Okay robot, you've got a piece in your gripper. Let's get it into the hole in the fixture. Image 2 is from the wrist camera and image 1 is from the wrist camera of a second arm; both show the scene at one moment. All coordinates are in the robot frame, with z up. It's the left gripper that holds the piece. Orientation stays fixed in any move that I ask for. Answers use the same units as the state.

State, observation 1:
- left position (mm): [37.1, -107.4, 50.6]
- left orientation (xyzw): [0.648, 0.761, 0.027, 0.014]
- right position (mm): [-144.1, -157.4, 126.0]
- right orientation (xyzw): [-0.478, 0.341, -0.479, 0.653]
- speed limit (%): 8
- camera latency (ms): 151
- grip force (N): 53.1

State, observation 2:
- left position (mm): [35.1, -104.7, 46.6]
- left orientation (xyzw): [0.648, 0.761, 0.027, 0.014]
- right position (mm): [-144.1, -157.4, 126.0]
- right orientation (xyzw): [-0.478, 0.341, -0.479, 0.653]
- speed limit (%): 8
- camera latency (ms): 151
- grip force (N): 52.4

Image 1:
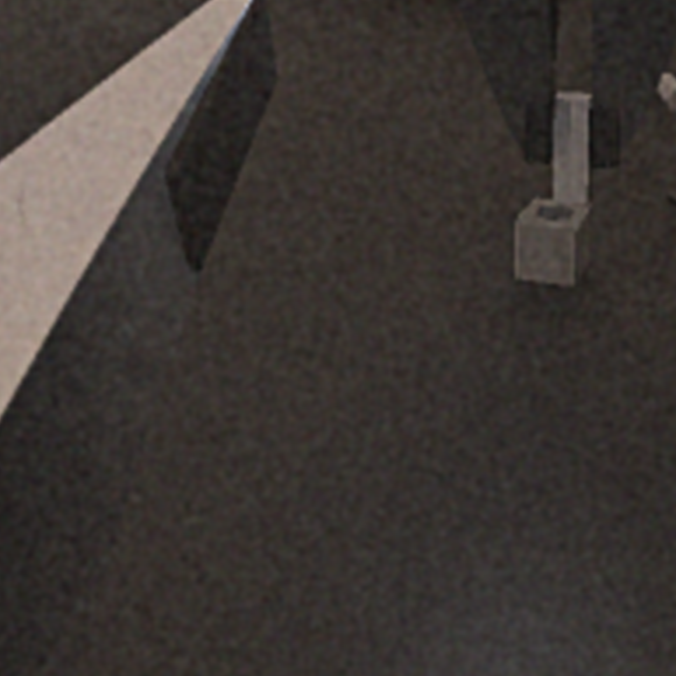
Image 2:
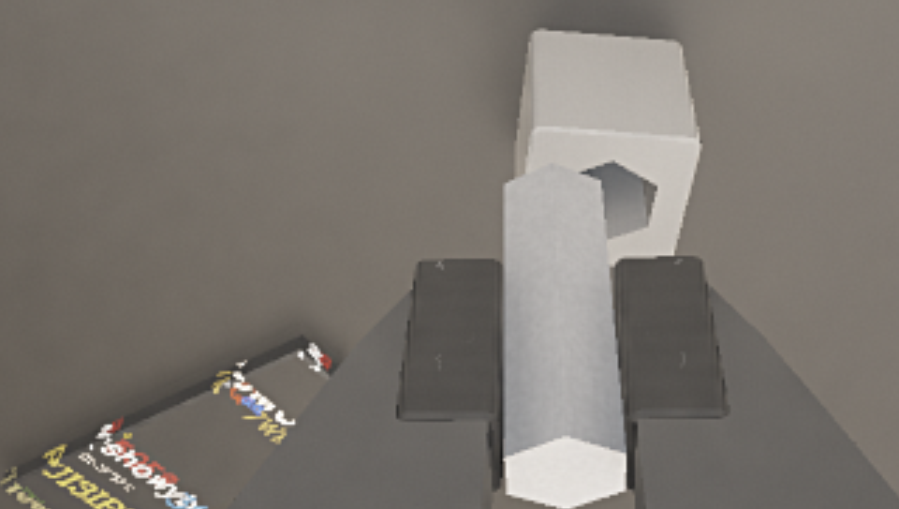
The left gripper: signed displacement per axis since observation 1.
[-2.0, 2.7, -4.0]

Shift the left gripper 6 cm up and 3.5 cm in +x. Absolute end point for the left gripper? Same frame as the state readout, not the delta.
[70.1, -104.7, 106.6]

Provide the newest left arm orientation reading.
[0.648, 0.761, 0.027, 0.014]
